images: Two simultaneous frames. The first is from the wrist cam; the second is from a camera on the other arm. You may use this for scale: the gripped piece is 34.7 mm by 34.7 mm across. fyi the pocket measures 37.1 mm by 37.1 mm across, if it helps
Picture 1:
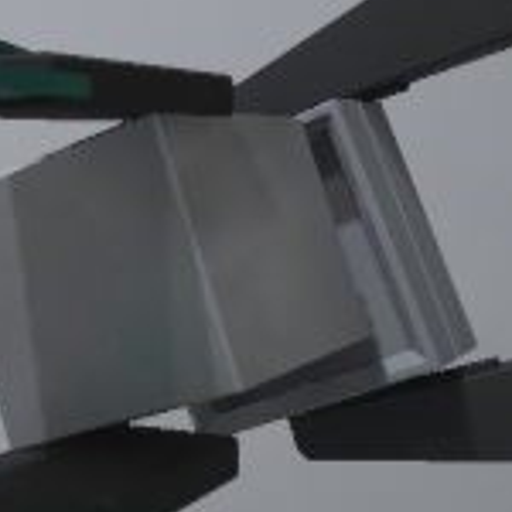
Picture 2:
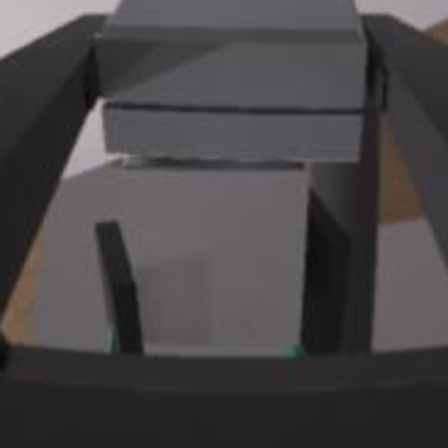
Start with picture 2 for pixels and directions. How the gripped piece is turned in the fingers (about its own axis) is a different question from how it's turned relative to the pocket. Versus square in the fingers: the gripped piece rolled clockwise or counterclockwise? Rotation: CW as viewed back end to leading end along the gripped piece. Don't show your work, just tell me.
counterclockwise

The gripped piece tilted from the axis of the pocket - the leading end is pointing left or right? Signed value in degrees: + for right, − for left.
0

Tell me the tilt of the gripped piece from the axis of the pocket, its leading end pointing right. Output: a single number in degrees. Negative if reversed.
0
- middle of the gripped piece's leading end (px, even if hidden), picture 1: [238, 257]
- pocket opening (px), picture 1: [264, 277]
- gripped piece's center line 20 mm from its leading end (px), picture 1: [180, 268]
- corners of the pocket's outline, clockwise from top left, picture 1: [136, 211], [323, 128], [410, 352], [209, 418]
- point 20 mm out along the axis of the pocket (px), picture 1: [209, 291]
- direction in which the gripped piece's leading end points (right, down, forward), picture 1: [0.49, -0.01, 0.87]
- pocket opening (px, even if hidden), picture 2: [238, 102]
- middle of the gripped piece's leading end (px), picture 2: [218, 124]
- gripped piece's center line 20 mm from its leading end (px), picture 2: [219, 204]
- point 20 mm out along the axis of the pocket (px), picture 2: [239, 185]
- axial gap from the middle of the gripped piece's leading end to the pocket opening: 5.5 mm
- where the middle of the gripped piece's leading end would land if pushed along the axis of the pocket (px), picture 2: [217, 101]
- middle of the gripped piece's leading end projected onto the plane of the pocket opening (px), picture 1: [253, 254]
